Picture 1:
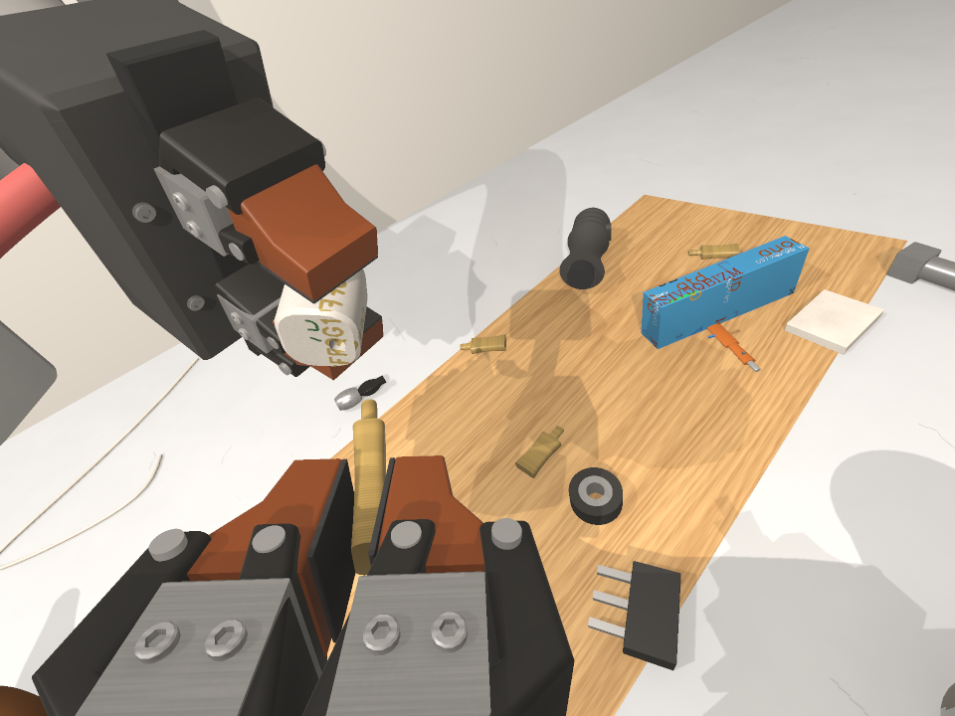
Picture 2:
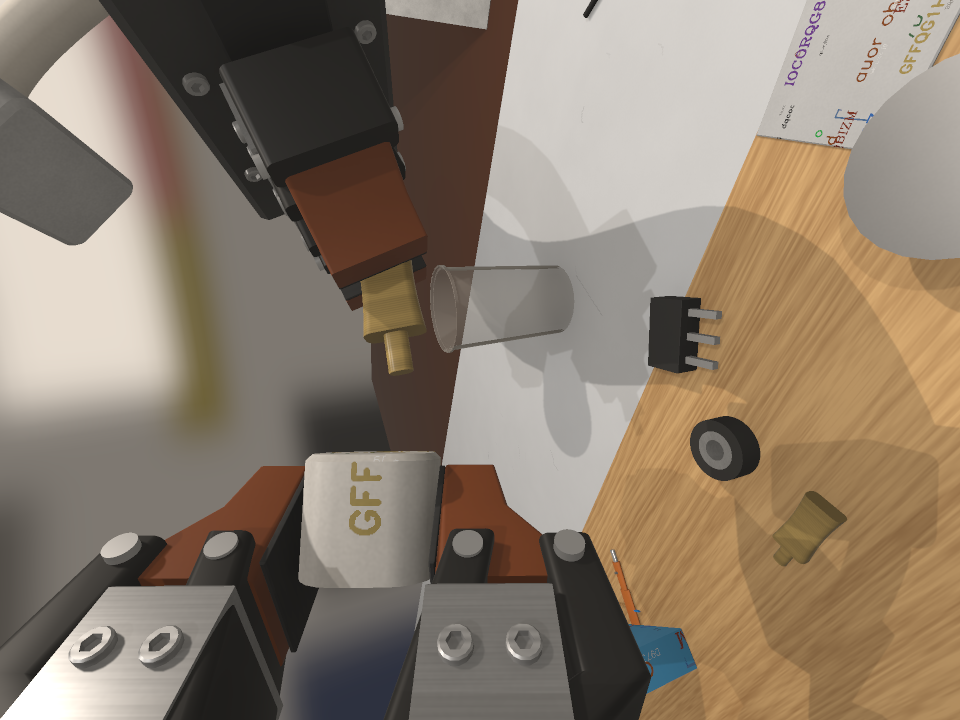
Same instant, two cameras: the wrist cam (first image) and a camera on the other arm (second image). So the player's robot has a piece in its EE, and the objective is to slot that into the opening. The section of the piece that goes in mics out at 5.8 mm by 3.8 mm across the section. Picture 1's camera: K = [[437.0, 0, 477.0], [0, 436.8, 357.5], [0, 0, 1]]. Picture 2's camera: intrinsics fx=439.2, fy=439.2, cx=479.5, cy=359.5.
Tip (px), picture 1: (369, 406)
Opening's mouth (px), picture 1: (337, 346)
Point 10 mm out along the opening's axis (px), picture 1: (332, 377)
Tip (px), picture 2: (401, 372)
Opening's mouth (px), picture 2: (388, 451)
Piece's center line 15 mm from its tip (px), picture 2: (392, 314)
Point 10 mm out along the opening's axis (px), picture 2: (389, 403)
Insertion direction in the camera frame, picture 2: [0.01, 0.98, -0.18]
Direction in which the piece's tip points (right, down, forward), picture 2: [0.19, 0.94, -0.29]
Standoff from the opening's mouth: 17.9 mm
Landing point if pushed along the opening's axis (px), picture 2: (399, 450)
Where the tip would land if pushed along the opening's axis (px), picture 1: (375, 348)
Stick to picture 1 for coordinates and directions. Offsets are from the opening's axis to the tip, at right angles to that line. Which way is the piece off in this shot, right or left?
It's off to the right.
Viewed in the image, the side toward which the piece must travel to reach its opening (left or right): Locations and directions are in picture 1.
Left
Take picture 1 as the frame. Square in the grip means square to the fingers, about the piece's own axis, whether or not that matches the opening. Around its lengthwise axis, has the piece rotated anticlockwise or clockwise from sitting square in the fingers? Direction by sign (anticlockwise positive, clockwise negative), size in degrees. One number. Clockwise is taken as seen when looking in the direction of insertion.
-7
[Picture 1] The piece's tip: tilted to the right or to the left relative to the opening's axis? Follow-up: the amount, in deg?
5° left
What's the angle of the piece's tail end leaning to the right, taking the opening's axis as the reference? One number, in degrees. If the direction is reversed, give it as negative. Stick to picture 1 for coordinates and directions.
5
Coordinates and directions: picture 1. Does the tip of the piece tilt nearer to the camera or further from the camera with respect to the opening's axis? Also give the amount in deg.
12° further
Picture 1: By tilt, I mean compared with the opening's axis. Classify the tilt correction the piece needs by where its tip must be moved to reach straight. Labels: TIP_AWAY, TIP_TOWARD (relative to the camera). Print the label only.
TIP_TOWARD
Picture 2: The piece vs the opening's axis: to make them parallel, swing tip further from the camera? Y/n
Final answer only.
Yes
